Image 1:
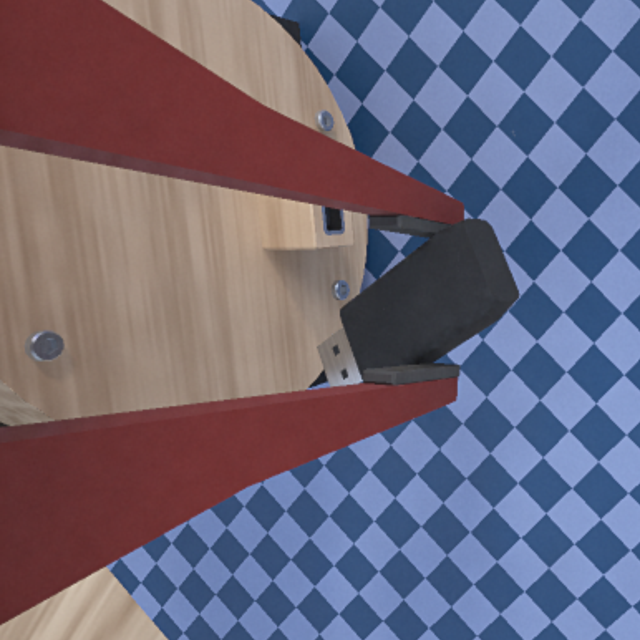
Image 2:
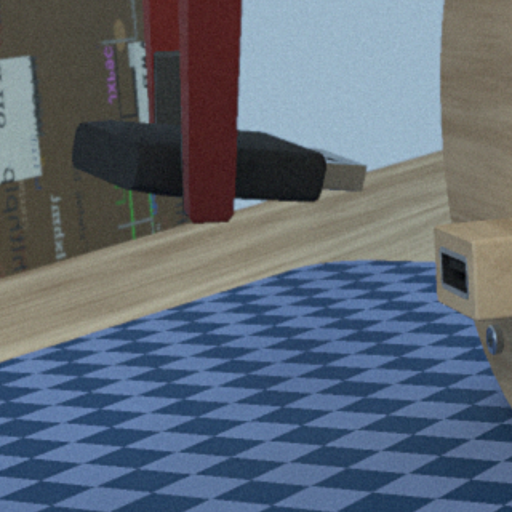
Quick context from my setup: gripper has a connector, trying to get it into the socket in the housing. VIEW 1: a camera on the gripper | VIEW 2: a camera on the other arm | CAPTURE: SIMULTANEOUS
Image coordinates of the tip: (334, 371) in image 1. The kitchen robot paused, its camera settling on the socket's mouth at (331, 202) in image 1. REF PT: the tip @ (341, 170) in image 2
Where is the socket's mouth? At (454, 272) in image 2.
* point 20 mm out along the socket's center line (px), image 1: (410, 199)
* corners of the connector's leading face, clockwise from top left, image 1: (315, 346), (335, 344), (353, 396), (333, 400)
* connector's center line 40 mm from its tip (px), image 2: (154, 158)
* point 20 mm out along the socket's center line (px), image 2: (328, 285)
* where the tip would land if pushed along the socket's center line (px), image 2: (387, 165)
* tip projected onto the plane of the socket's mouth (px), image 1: (302, 370)
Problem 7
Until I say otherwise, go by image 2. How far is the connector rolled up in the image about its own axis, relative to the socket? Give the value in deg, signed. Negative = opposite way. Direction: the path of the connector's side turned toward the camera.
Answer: -10
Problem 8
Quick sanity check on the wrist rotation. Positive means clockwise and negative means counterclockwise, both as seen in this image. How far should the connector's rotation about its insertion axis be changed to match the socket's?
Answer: -10°
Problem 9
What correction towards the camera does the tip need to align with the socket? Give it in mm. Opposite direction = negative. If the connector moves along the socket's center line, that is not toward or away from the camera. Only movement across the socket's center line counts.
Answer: 32.6
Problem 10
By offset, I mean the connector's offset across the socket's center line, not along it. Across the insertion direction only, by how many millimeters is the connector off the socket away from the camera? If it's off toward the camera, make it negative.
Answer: +32.6 mm
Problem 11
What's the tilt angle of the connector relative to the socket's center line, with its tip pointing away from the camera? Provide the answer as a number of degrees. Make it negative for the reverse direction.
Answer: 30
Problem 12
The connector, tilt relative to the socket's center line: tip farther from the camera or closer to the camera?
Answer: farther
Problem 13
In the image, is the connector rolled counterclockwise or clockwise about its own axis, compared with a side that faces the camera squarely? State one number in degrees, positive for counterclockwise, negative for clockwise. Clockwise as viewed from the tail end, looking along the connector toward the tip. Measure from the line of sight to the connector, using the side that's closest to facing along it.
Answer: -12
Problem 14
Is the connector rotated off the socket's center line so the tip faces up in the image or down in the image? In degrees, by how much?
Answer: down, 5 degrees
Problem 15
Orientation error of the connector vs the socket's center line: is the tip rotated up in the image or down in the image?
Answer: down
